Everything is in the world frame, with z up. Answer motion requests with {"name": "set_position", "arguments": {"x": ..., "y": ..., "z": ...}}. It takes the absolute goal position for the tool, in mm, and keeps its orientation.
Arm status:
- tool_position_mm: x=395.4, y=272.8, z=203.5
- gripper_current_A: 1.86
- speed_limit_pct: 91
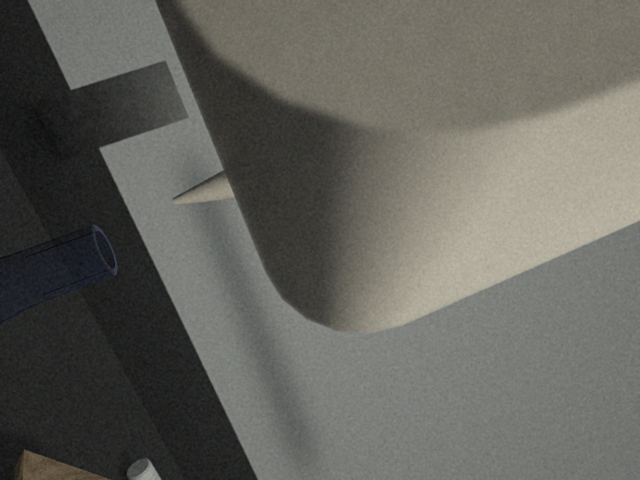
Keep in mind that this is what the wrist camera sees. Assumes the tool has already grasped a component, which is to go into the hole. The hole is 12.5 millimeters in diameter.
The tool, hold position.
{"name": "set_position", "arguments": {"x": 395.4, "y": 272.8, "z": 203.5}}
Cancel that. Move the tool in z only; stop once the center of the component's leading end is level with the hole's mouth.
{"name": "set_position", "arguments": {"x": 395.4, "y": 272.8, "z": 179.1}}
